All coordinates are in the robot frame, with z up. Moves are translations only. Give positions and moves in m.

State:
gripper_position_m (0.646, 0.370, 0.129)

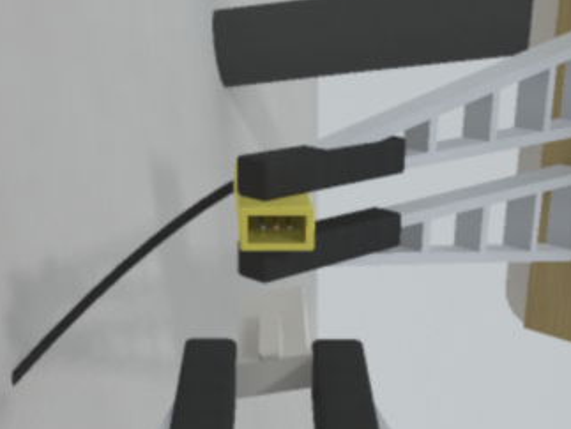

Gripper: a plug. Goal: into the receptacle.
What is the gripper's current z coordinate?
0.129
